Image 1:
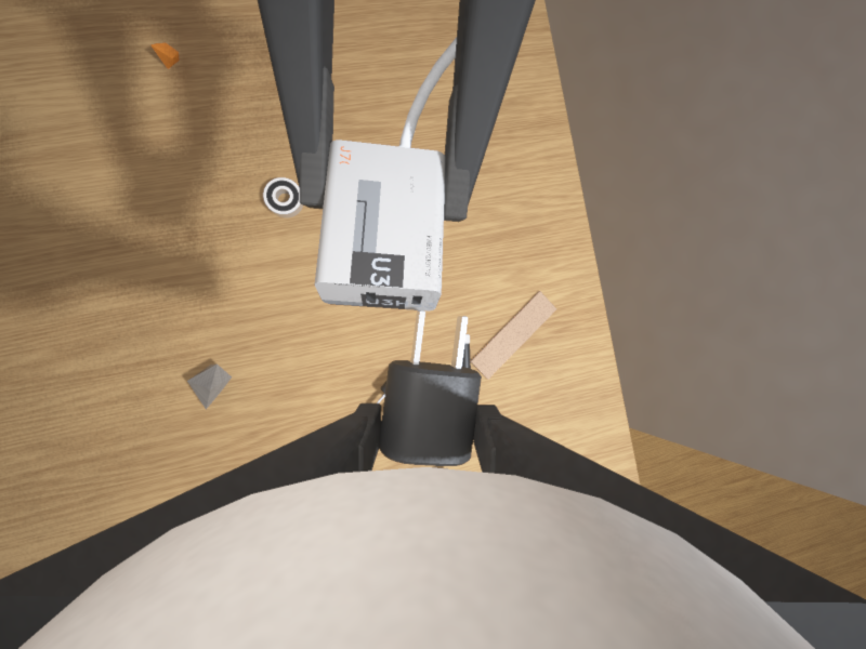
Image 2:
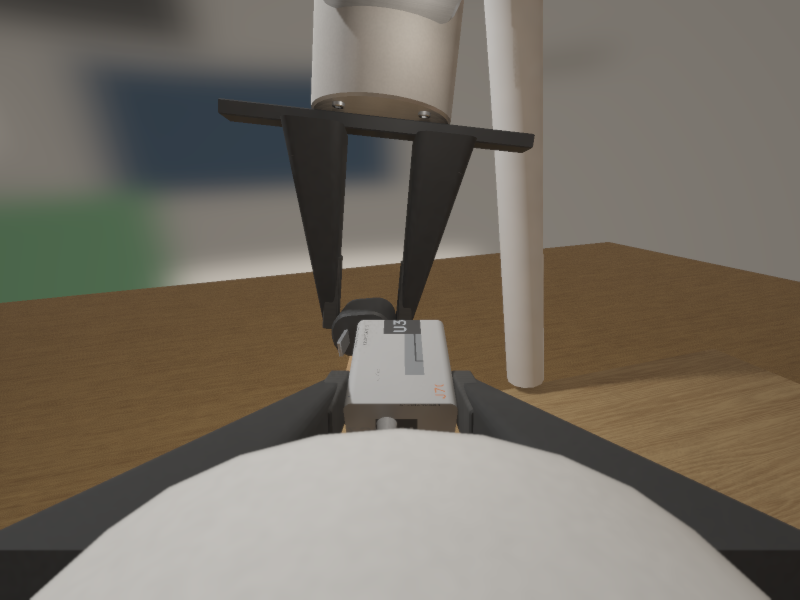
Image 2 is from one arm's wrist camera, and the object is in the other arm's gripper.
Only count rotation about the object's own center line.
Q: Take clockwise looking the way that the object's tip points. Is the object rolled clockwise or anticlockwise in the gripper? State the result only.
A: clockwise
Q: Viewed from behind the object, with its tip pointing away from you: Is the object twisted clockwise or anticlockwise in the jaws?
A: clockwise
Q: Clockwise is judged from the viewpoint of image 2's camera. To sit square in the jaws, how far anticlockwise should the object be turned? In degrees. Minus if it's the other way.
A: -10.6
